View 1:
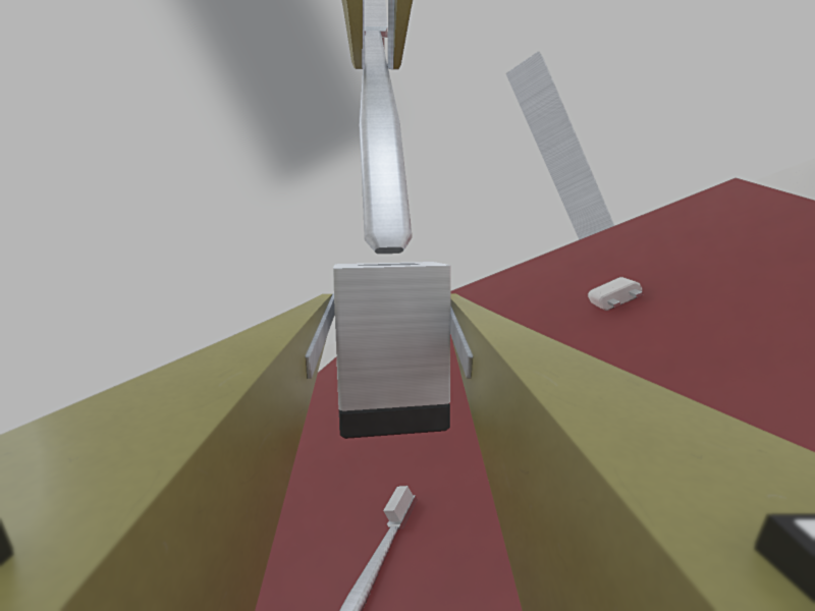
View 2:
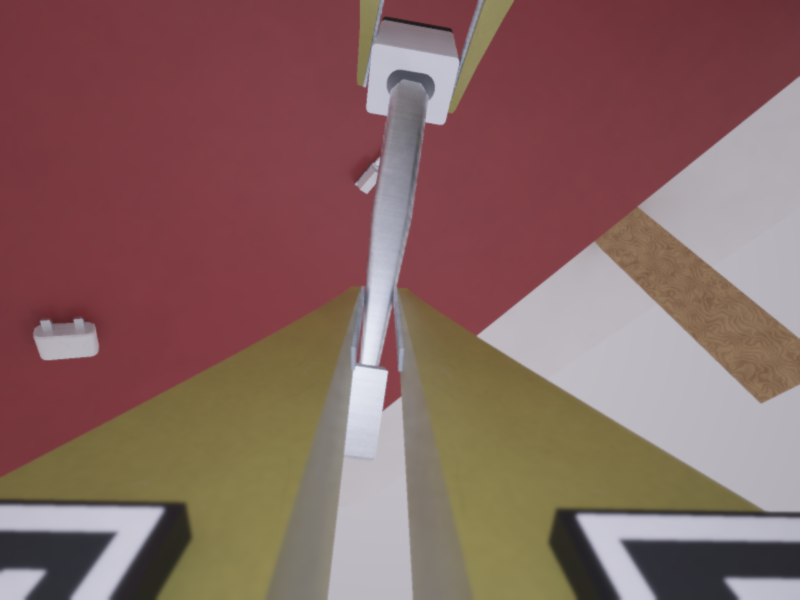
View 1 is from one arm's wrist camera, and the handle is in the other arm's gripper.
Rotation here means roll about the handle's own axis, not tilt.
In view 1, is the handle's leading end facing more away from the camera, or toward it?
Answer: toward
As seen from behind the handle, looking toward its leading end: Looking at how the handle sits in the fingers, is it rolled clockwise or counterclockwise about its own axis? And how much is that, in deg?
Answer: 6° clockwise
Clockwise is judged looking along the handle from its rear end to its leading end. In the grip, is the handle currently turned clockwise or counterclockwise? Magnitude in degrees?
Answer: 6° clockwise
